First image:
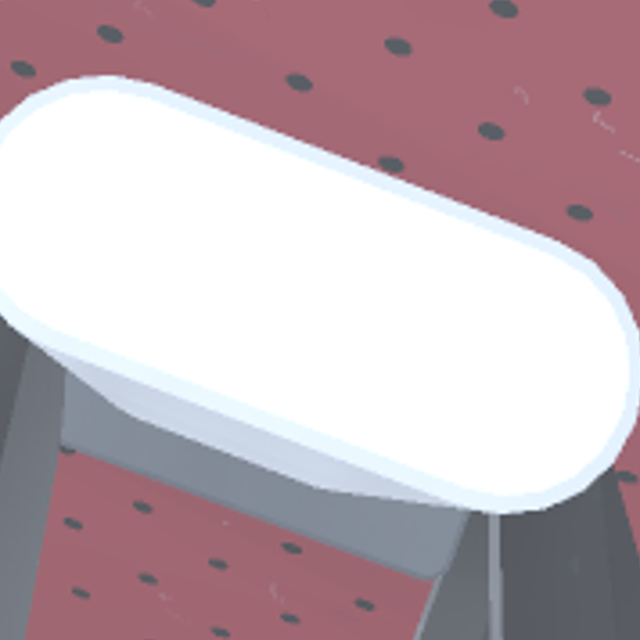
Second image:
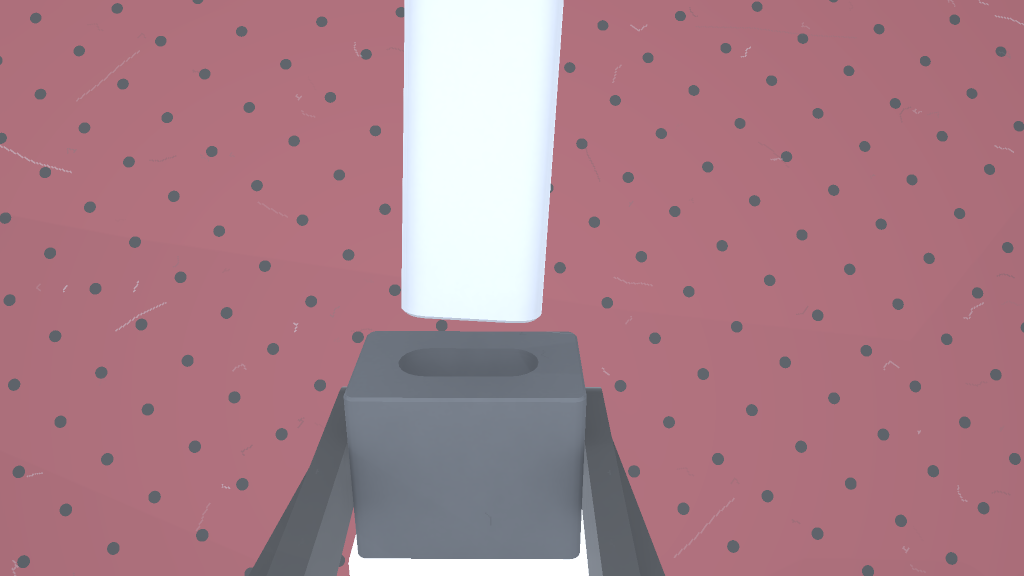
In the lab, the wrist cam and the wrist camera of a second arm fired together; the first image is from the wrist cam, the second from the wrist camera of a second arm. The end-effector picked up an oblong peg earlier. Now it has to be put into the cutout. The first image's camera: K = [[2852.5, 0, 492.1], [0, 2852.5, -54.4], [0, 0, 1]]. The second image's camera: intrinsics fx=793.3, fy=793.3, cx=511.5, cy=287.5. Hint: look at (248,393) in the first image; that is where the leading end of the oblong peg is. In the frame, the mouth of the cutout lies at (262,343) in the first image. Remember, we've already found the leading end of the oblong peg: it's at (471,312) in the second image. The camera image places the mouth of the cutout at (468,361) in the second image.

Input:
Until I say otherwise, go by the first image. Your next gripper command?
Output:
Tilt the oblong peg's tail end 4 degrees left and 3 degrees toward the bottom of the picture, pivoting on its tip. Move the oblong peg 3.1 mm toward the top of the picture. Then push it straight in.
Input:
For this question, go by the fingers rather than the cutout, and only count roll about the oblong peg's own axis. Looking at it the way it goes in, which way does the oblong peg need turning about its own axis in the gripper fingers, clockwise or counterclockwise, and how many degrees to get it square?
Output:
20° counterclockwise
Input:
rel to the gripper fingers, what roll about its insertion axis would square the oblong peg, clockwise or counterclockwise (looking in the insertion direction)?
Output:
counterclockwise
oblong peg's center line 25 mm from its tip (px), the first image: (255,381)
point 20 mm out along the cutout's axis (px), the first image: (243,346)
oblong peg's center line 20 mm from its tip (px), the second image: (477,170)
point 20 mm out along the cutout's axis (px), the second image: (465,234)
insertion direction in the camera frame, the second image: [0.00, 0.92, 0.39]
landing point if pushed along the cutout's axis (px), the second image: (472,371)
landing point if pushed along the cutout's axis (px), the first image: (256,390)
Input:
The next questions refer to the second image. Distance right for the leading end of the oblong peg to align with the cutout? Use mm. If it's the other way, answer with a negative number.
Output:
-0.5
